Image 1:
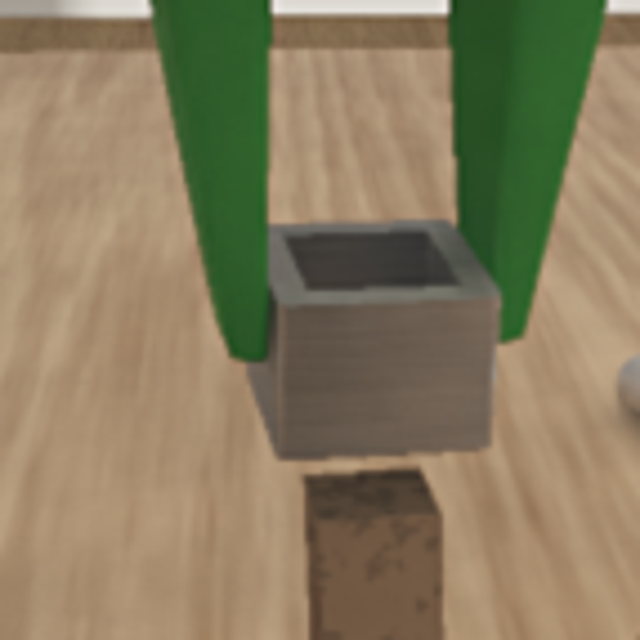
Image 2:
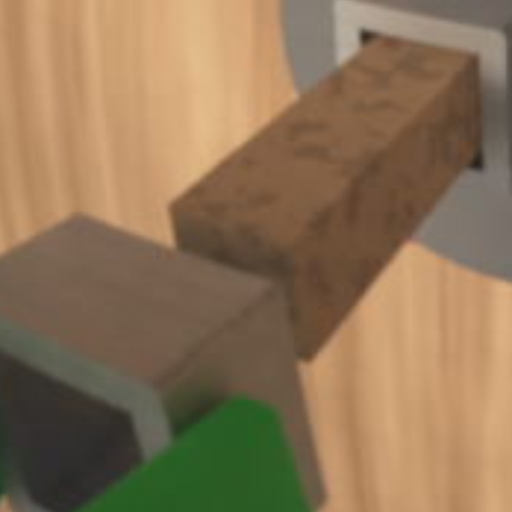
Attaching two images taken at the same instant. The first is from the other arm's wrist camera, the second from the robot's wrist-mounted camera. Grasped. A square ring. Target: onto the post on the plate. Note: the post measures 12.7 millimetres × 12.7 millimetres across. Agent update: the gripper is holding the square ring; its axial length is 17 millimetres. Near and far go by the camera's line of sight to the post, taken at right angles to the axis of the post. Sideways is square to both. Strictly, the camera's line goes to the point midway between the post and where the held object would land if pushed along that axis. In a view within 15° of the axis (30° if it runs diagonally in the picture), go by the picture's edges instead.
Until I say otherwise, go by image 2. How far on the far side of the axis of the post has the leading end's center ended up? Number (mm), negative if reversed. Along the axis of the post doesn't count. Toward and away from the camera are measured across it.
1.9

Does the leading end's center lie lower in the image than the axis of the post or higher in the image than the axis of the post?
Lower

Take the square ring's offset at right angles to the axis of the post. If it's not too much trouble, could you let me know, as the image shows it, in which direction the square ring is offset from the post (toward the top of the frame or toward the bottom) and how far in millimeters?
Toward the bottom of the frame, 1.8 mm

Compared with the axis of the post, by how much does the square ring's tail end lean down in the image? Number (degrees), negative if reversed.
-5

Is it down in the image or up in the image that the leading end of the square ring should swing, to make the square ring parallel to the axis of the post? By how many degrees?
Up, 5°

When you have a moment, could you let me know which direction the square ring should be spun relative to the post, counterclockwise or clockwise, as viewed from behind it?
Clockwise

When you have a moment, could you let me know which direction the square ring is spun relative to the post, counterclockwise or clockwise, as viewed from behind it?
Counterclockwise

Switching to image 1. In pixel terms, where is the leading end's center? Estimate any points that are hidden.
x=364, y=409

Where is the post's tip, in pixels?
x=370, y=493

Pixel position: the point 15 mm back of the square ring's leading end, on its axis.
x=369, y=276

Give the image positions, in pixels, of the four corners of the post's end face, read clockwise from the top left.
x=302, y=474, x=420, y=466, x=442, y=513, x=318, y=522

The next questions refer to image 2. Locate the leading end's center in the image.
x=195, y=361

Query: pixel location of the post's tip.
x=237, y=286

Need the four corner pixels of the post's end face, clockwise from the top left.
x=167, y=204, x=289, y=246, x=310, y=364, x=192, y=321

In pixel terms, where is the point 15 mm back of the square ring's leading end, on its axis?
x=89, y=450

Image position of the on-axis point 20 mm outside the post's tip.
x=112, y=415

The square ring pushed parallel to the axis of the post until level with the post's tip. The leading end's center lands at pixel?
x=243, y=310

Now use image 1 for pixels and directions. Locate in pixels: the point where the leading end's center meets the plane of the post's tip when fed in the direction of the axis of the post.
x=365, y=484
